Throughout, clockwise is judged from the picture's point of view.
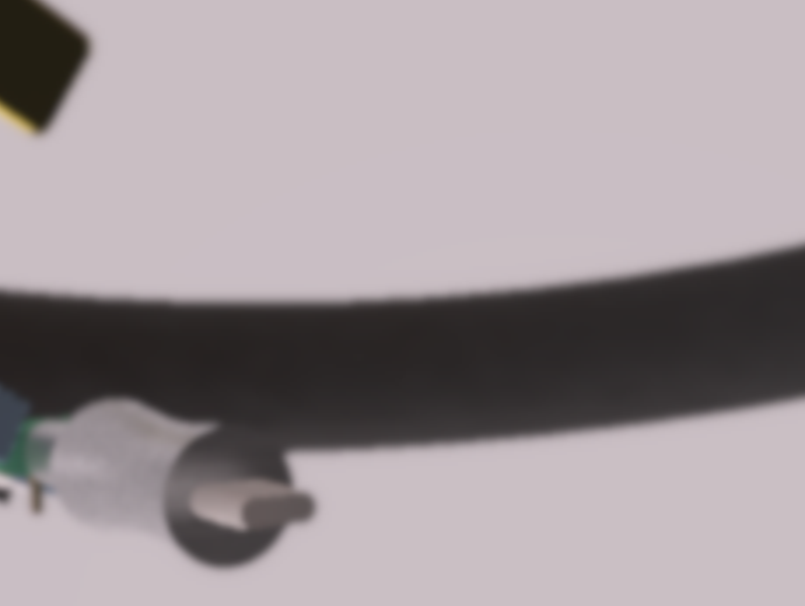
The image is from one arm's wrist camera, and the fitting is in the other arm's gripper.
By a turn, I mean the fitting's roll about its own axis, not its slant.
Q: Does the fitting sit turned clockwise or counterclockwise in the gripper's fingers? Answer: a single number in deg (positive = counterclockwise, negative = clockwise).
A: +26.8

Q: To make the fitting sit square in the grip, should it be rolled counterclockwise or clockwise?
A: clockwise
